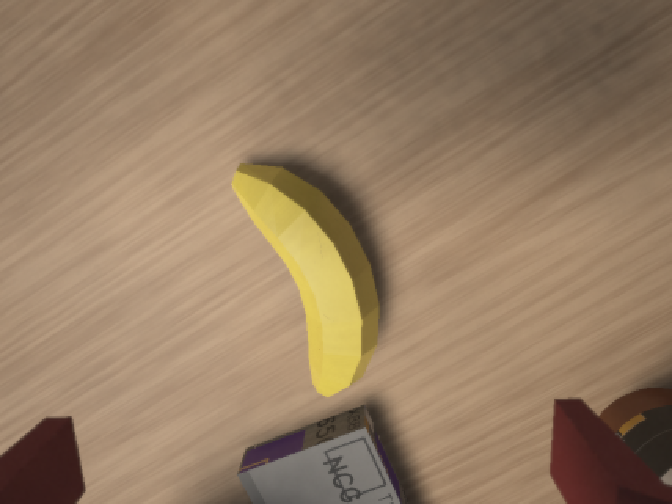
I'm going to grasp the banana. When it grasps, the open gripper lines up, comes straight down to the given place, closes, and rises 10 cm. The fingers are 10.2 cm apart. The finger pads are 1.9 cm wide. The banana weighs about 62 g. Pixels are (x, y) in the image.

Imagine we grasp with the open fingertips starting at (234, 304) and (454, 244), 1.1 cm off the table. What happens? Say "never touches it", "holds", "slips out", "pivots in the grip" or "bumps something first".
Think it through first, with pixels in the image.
Way in: clear.
The fingers overlap it by 1.7 cm from their tips.
Width at the pads: 3.4 cm
Once gripped, the pads press on it head-on.
Weight: about 62 g
Center of mass: (322, 279), 0.6 cm horizontally from the middle of where it's gripped
The pads can hold that.
Answer: holds
